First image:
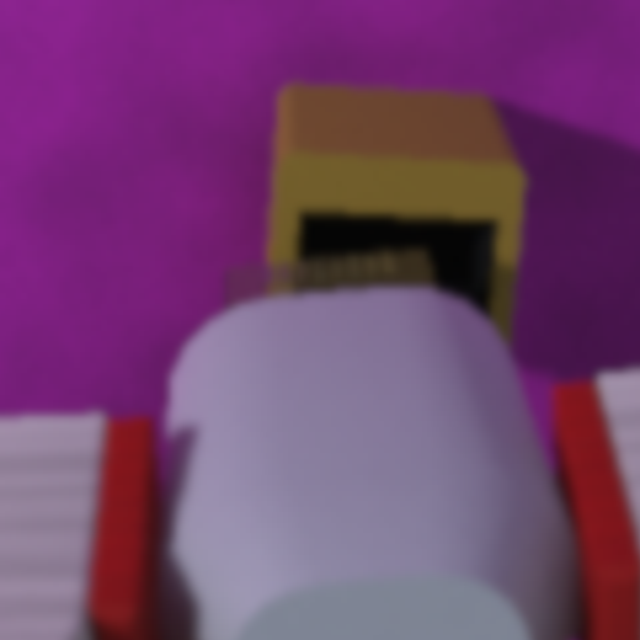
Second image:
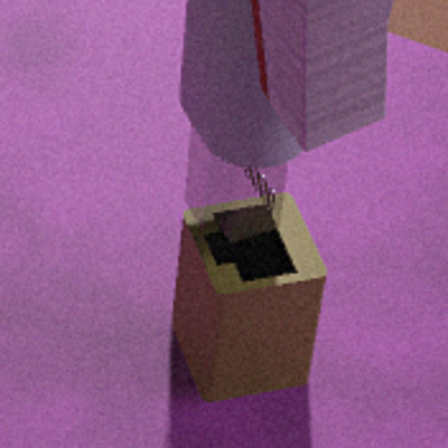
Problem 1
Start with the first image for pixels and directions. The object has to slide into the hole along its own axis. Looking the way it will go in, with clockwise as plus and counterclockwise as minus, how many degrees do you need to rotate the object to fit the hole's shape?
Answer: +8°
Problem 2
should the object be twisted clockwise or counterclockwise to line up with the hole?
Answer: clockwise
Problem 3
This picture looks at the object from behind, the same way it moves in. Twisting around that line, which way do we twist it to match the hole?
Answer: Clockwise.
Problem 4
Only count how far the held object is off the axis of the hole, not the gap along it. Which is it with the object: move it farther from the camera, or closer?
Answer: Move it closer to the camera, 1.0 mm.
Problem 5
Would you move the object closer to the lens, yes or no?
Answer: Yes
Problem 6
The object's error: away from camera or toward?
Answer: Away from the camera.
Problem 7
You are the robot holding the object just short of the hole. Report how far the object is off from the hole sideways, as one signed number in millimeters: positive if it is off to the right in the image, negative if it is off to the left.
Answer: -4.1 mm
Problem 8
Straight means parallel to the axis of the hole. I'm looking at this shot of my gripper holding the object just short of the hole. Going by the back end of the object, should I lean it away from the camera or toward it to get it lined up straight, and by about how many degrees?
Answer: Toward the camera, 2°
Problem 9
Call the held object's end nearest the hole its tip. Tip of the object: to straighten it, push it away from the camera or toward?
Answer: Away
